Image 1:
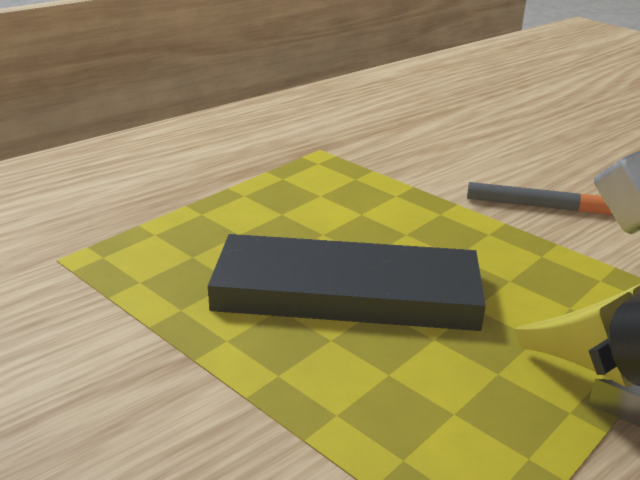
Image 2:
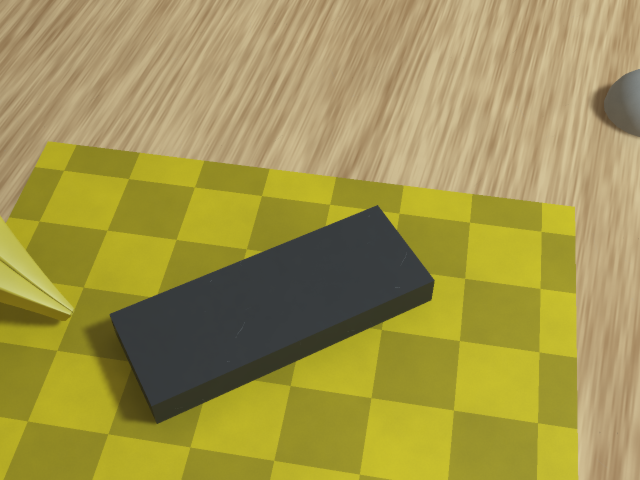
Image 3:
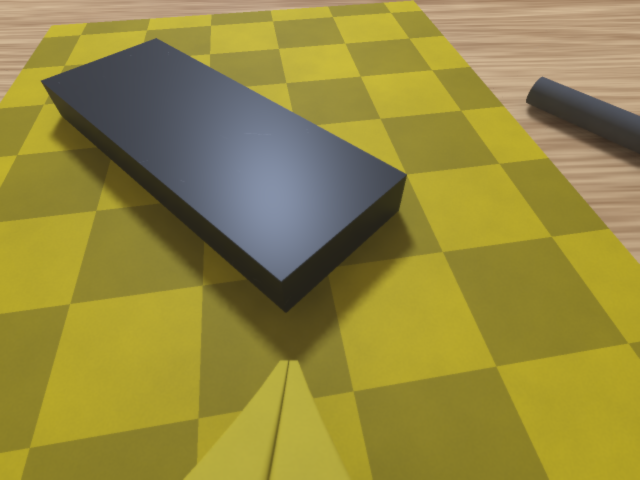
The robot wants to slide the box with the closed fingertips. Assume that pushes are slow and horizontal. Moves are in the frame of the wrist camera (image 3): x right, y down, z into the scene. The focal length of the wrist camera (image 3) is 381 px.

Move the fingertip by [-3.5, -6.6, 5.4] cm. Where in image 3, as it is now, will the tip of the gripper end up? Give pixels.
[222, 188]

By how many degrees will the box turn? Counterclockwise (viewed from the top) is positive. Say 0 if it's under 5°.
13

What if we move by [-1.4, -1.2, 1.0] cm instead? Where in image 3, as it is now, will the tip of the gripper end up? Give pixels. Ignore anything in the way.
[250, 330]

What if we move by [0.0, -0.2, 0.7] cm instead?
[291, 364]
